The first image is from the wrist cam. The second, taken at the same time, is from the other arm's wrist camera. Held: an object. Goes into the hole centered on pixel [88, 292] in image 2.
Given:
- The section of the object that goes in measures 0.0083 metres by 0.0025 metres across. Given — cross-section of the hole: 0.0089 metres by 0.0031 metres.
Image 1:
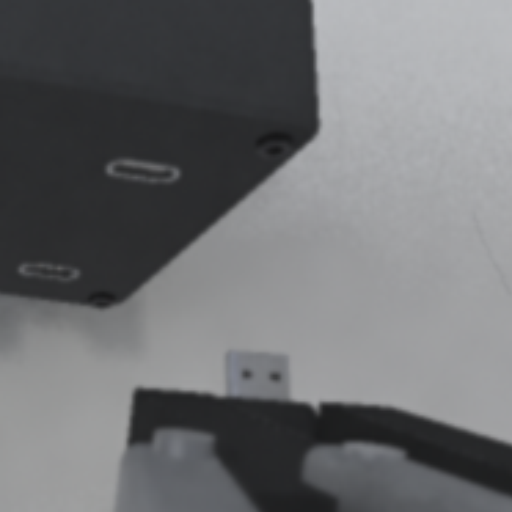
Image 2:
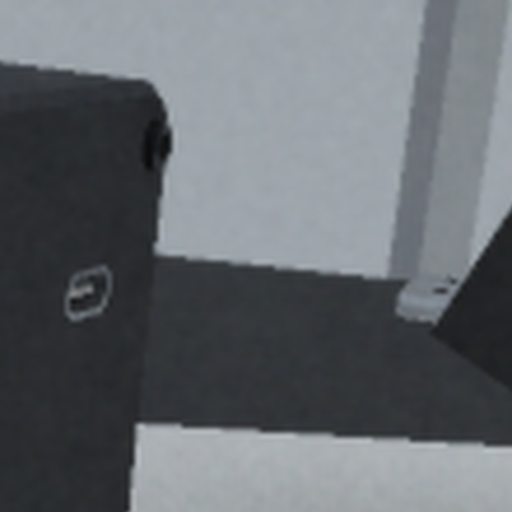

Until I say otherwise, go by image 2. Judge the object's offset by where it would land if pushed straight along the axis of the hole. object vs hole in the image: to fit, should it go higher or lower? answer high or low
low
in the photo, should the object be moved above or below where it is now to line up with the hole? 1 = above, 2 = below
2
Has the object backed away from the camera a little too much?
Yes
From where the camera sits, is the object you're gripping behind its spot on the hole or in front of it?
Behind
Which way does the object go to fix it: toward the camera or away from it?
Toward the camera, 14.1 mm.
